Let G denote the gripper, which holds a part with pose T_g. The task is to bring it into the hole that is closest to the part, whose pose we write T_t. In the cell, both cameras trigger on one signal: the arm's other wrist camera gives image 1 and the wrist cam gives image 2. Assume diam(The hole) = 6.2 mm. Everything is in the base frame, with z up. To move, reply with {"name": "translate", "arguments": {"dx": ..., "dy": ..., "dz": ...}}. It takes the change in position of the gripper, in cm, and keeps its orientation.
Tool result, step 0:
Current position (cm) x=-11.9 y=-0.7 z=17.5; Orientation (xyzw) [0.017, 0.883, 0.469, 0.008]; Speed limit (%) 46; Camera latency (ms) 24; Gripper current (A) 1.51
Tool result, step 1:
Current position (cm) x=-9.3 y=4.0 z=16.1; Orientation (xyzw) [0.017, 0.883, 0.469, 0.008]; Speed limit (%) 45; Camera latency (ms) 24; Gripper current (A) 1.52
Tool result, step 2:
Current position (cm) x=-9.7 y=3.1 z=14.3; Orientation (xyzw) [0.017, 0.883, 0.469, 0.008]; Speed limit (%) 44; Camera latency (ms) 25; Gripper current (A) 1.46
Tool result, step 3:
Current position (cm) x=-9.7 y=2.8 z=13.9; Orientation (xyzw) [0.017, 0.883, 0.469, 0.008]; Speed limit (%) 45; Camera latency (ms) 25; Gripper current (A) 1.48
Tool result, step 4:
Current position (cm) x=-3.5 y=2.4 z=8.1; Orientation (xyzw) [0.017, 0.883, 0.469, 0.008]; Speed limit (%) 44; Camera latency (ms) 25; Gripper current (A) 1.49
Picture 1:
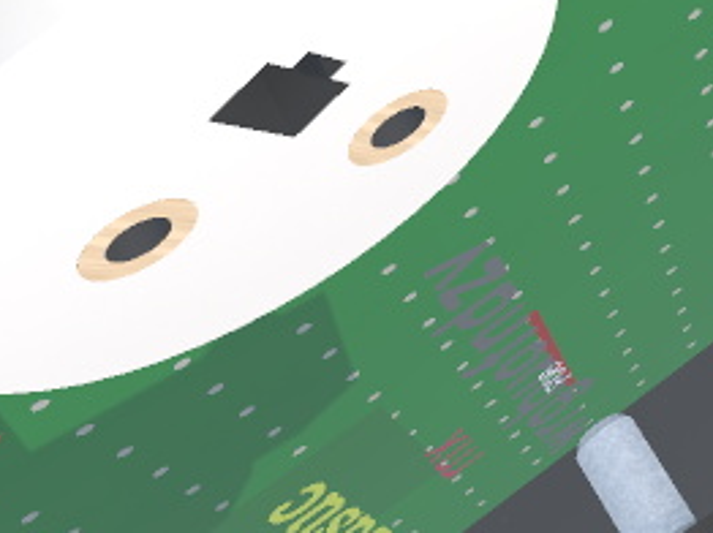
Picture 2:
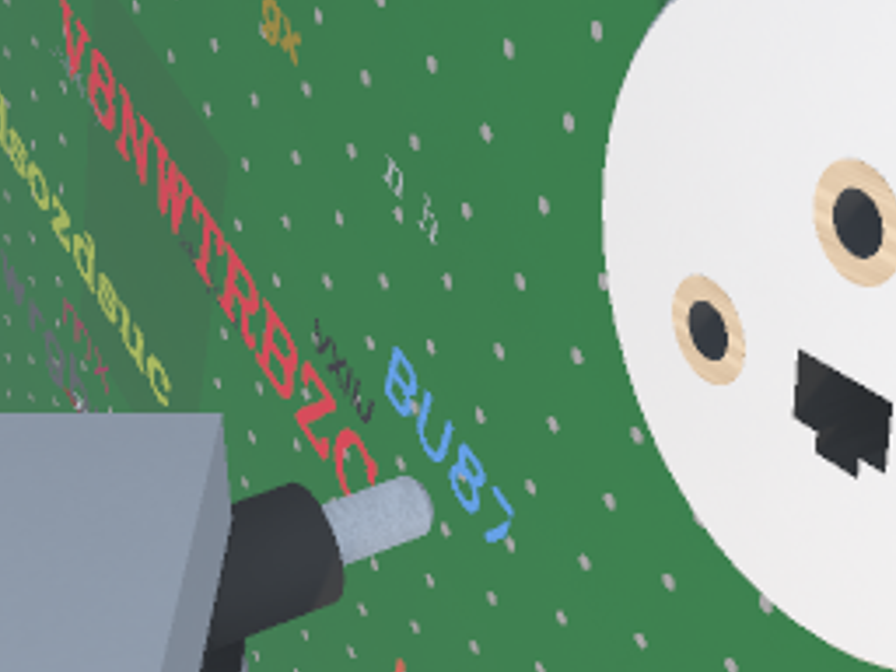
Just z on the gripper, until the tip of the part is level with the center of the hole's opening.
{"name": "translate", "arguments": {"dx": 0.0, "dy": 0.0, "dz": -3.6}}
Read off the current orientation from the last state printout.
[0.017, 0.883, 0.469, 0.008]
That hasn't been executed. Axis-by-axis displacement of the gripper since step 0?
x=8.4 y=3.1 z=-9.4
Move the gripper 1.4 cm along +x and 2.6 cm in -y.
{"name": "translate", "arguments": {"dx": 1.4, "dy": -2.6, "dz": 0.0}}
